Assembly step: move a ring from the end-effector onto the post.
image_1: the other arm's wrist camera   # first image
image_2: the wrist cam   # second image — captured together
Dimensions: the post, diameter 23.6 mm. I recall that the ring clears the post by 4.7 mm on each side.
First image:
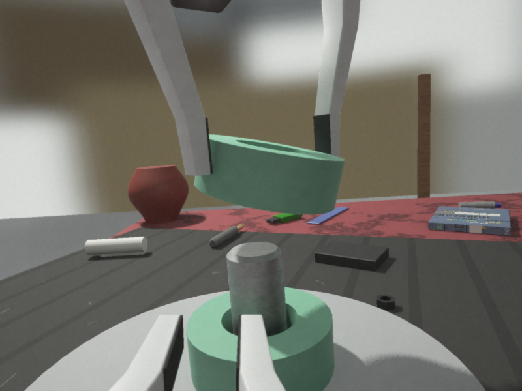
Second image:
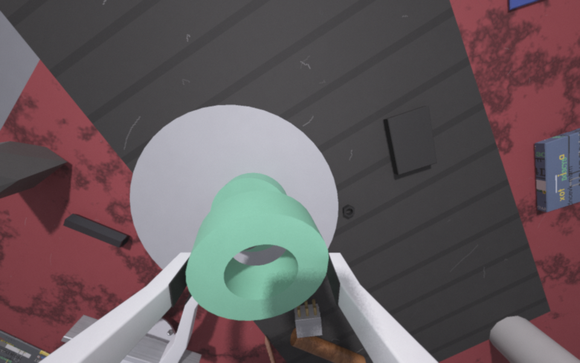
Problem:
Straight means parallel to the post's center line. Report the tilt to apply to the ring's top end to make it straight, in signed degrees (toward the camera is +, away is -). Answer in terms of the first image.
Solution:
-3°

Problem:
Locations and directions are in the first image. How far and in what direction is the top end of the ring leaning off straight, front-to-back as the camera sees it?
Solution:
3° toward the camera

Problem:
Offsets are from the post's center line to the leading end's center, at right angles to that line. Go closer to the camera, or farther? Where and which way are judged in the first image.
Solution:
Closer.

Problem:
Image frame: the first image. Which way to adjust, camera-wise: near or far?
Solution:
Near.

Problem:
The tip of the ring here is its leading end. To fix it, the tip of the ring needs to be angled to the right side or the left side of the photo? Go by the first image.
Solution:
It needs to be angled to the right side.

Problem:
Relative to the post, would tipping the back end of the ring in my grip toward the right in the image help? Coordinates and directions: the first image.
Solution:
No

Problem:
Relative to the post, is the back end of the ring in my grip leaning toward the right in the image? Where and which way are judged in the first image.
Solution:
Yes

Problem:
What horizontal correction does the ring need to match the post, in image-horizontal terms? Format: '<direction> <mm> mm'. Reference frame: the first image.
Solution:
left 6.4 mm

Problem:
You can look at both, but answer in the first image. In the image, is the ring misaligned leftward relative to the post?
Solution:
No
